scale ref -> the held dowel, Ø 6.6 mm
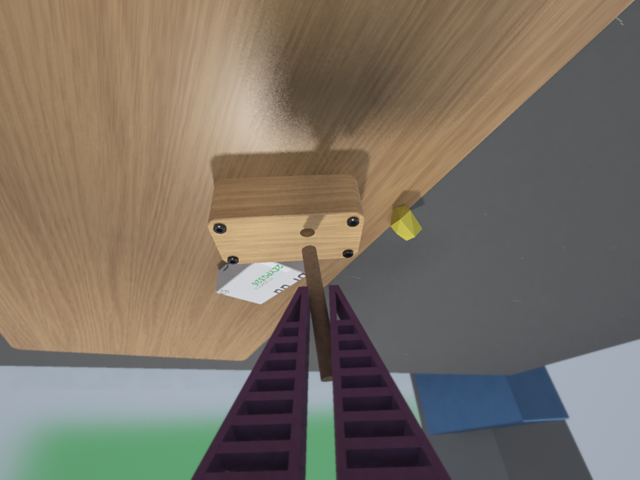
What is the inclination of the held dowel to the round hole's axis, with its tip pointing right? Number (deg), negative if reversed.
-5
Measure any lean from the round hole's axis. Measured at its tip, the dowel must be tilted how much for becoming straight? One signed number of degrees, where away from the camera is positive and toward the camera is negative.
-3°
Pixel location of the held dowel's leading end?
(308, 249)
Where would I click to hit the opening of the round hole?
(307, 232)
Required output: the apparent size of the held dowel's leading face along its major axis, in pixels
15
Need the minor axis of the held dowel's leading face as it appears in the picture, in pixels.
9
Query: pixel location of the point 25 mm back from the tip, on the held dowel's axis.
(317, 299)
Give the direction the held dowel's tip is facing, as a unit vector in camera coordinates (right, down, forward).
[-0.15, -0.78, 0.61]
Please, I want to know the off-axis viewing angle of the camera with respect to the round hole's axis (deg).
53
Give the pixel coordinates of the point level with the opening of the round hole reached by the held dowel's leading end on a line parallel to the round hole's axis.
(307, 233)
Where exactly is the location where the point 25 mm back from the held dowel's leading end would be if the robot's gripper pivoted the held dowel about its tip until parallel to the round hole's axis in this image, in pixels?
(312, 301)
